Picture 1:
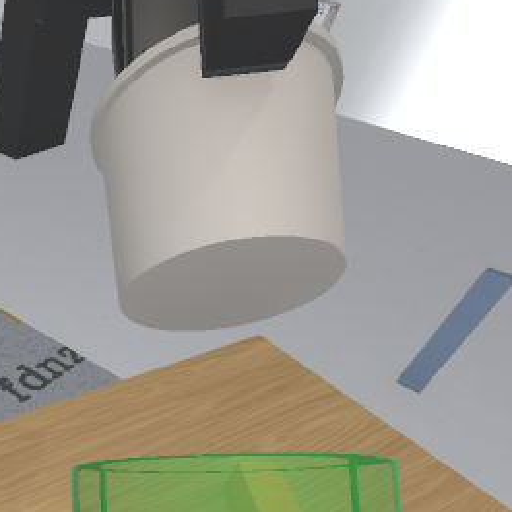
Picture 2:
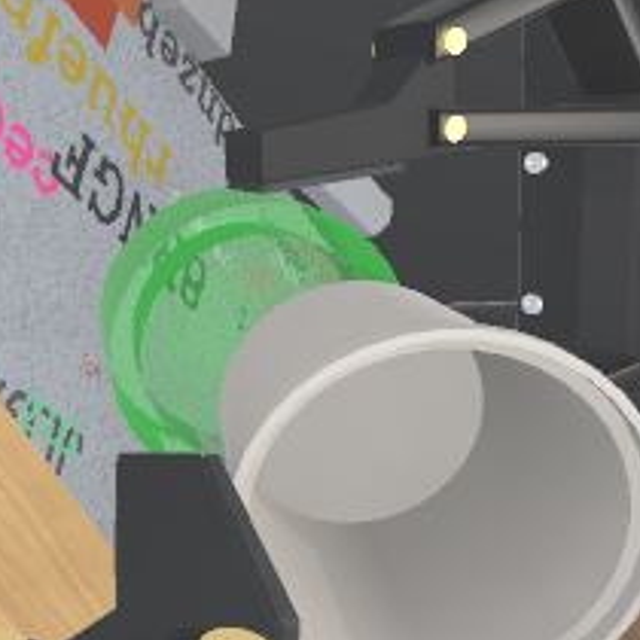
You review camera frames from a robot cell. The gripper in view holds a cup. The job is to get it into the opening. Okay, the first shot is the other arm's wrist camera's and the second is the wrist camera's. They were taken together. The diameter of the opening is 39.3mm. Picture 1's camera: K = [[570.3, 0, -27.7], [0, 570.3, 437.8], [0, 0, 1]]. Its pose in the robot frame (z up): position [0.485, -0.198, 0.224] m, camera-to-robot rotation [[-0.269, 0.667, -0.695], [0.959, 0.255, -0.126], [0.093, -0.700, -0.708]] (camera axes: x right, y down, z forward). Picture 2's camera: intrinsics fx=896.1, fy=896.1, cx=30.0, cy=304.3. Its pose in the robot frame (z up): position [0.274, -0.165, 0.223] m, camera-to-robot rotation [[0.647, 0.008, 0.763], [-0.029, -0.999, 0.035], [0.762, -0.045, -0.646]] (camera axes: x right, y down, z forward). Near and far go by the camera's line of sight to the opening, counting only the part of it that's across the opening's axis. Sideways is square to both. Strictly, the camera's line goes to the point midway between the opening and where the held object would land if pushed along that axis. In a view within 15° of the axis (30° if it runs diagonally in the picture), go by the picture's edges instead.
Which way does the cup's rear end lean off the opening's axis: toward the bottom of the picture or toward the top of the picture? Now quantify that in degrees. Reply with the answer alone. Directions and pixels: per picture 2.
1° down
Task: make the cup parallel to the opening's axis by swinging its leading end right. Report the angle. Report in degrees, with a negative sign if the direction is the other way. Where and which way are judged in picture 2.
-5
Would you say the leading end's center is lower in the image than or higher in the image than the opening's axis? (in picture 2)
Higher
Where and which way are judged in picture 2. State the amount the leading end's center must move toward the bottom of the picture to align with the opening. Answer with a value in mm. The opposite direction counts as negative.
+1
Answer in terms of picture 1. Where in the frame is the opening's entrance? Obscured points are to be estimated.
[217, 465]
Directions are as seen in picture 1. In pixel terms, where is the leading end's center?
[224, 291]
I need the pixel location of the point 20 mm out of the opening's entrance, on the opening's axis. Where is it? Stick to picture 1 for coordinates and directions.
[212, 351]
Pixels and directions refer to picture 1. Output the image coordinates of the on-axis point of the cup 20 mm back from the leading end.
[213, 185]
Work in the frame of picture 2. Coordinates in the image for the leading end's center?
[351, 407]
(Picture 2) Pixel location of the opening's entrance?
[260, 353]
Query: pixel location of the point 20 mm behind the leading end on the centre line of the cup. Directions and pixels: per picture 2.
[398, 473]
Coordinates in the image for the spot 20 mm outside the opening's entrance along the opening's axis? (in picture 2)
[295, 393]
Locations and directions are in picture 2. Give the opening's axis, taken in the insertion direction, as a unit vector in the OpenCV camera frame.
[0.01, -0.23, 0.97]
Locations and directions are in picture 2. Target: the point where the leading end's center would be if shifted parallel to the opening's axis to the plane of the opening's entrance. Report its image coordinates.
[291, 347]
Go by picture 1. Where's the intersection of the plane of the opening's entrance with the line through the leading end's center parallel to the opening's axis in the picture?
[233, 463]
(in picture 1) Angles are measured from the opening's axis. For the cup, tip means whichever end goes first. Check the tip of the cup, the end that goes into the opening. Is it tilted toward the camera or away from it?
Toward the camera
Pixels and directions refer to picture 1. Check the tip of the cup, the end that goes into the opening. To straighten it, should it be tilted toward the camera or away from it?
Away from it
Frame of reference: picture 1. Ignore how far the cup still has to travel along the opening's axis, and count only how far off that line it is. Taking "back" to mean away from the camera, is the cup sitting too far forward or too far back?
too far forward
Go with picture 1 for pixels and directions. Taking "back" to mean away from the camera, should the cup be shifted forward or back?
back
